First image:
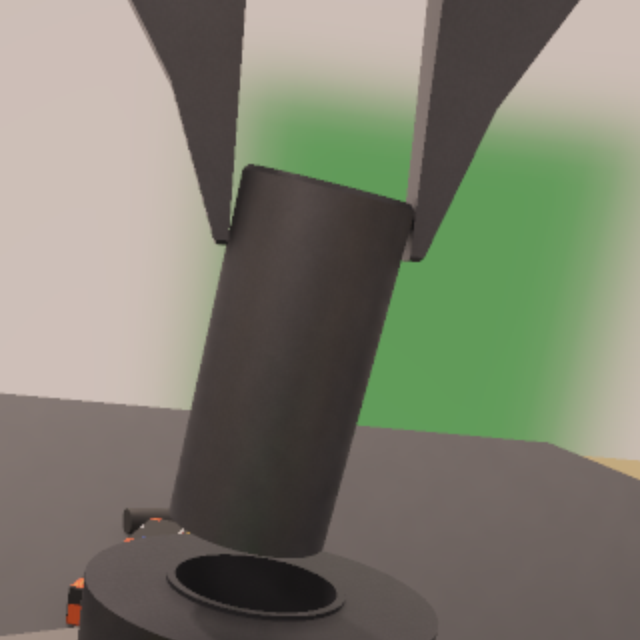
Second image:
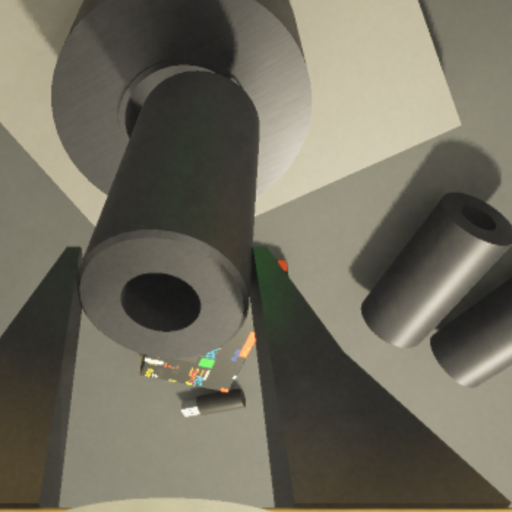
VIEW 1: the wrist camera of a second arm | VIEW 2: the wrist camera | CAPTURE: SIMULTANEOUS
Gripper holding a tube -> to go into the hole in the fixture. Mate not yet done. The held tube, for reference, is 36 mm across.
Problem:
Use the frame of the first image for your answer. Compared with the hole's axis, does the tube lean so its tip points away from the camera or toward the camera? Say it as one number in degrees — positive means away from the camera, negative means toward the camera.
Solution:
2

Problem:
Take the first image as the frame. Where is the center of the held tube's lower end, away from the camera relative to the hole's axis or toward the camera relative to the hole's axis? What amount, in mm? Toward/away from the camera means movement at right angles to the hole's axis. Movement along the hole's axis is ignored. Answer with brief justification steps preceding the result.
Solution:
The first image: tip at (246, 526), hole at (256, 581)
The second image: tip at (198, 129), hole at (184, 123)
Let g be the gap along the axis, d the offset away from the first image's camera, and s the offset to the right in the first image
s ≈ -4.1 mm
In the first image it looks 12.0 mm out along the axis: 0.95 g + 0.33 d = 12.0
In the second image it looks 1.6 mm out along the axis: 0.49 g + 0.87 d - 0.04 s = 1.6
Solving: g = 15.0 mm, d = -6.8 mm
Answer: Toward, 6.8 mm
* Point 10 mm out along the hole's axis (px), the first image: (262, 541)
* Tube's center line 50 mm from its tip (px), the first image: (300, 306)
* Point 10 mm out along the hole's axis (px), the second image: (183, 139)
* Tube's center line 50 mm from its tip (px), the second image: (176, 230)
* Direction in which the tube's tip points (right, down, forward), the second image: [0.14, -0.66, 0.74]
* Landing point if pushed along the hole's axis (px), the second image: (199, 104)
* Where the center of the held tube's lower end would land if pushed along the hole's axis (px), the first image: (237, 588)
